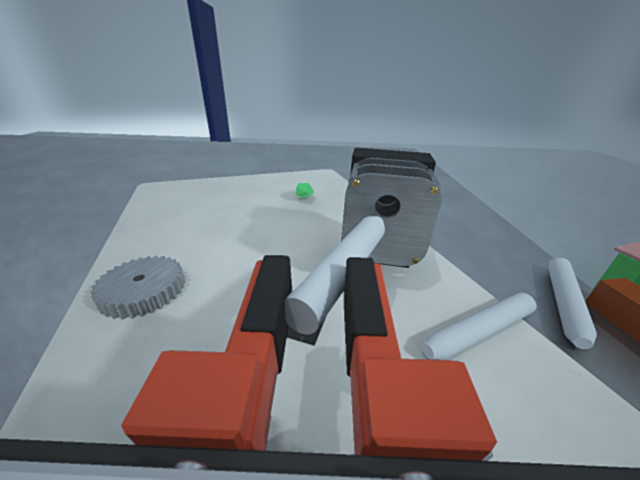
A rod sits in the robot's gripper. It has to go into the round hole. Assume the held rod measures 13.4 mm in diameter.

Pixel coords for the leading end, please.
(376, 223)

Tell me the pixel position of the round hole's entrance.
(387, 206)

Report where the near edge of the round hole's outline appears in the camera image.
(387, 194)

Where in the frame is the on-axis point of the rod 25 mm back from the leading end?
(361, 241)

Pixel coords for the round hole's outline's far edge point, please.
(387, 218)

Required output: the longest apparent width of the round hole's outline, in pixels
26

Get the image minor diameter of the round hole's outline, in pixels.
23

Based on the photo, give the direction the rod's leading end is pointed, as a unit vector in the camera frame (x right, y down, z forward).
[0.45, -0.40, 0.80]

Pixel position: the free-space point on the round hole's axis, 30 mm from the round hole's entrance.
(389, 233)

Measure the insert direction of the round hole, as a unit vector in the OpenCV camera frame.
[0.18, -0.51, 0.84]

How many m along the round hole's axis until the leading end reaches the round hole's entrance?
0.0079 m

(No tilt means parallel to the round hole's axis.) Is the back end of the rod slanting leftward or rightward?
It slants leftward.

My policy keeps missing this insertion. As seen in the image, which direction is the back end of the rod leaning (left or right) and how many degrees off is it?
Left, 16 degrees

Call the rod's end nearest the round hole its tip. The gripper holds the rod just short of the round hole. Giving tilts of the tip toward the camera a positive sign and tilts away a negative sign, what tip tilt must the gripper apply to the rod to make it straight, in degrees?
+7°

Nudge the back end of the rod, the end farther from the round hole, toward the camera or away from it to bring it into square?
Away from it

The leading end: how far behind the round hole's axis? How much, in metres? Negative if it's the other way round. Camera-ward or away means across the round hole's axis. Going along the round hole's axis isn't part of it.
0.0058

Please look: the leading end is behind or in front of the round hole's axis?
behind

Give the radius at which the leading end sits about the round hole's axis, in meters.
0.0084
